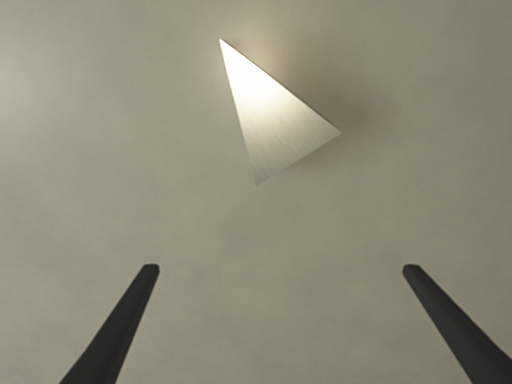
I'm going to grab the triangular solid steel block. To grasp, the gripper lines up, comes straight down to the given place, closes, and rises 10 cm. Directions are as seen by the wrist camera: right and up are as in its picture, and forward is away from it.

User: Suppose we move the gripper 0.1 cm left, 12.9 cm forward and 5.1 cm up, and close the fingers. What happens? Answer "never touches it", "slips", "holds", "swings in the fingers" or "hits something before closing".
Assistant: slips

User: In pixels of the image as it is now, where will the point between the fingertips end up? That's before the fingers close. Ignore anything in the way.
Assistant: [266, 158]

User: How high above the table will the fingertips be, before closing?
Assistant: 1.7 cm
